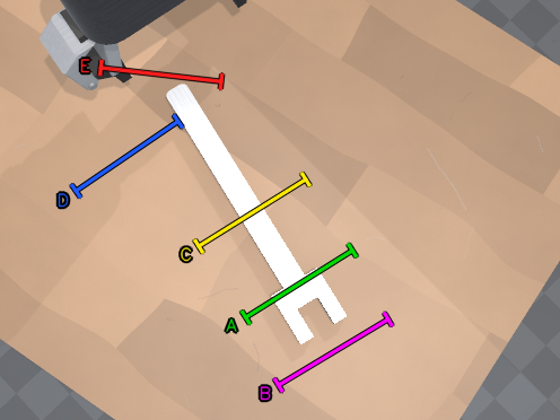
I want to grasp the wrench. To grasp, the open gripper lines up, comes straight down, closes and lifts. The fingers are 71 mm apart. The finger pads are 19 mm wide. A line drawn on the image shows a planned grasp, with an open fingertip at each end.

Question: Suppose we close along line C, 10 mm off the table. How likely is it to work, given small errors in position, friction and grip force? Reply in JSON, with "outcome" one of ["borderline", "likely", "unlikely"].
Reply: {"outcome": "unlikely"}
